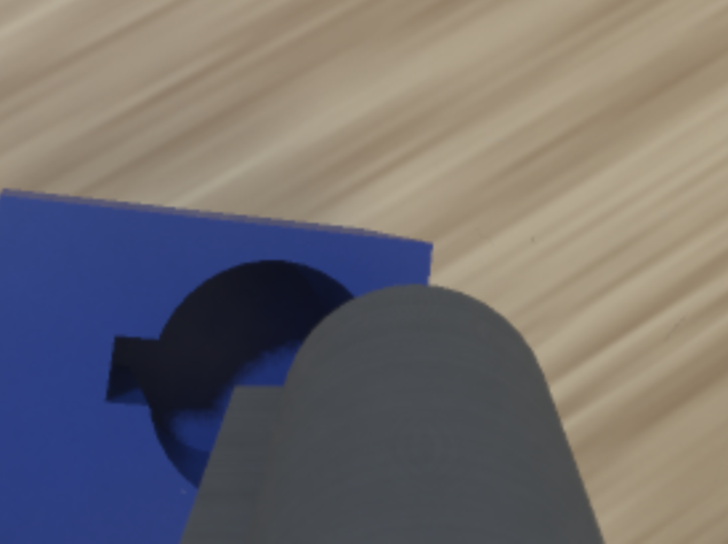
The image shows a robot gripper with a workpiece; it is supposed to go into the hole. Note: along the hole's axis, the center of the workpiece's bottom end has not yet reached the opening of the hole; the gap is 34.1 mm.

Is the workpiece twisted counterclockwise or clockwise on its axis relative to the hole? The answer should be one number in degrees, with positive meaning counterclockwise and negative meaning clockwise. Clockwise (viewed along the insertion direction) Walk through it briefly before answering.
Across its tip, its midline runs from (257, 421) to (574, 420)
Matched to the hole, that would run from (258, 400) to (573, 442)
So it's rolled about 8° counterclockwise
Answer: 8
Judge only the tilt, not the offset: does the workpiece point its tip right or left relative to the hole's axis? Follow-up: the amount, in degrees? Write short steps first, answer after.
Tip at (415, 421)
30 mm back along its center line: (419, 500)
If it were straight, that would be at (478, 463)
The difference has a component of 56.5 px left
At about 8.2 px/mm, that's 56.5 / 8.2 = 6.9 mm
Its rear end leans asin(6.9 / 30) = 13° that way, so its tip points right
Answer: right, 13°
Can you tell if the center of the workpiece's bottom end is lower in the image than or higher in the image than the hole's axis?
lower
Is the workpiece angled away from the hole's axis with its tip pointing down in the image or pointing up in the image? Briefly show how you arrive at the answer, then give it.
Tip at (415, 421)
30 mm back along its center line: (419, 500)
If it were straight, that would be at (478, 463)
The difference has a component of 36.2 px down in the image
At about 8.9 px/mm, that's 36.2 / 8.9 = 4.1 mm
Its rear end leans asin(4.1 / 30) = 8° that way, so its tip points up in the image
Answer: up
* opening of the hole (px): (269, 382)
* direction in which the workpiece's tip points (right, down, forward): [0.01, 0.03, 1.00]
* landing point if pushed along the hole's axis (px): (362, 385)
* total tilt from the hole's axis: 15°
